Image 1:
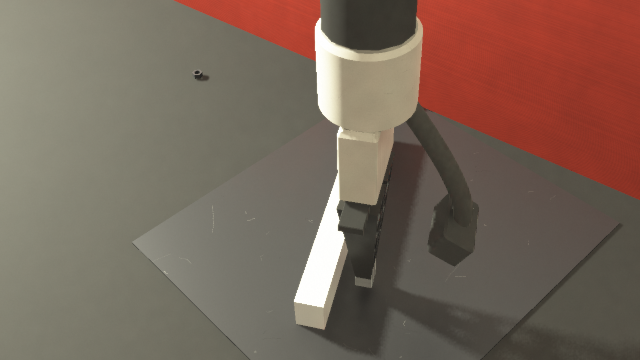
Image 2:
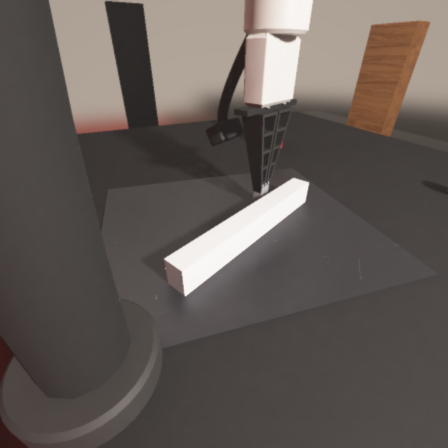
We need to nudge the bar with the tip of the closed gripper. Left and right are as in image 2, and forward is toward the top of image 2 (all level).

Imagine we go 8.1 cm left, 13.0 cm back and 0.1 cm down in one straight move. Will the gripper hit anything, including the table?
Yes.
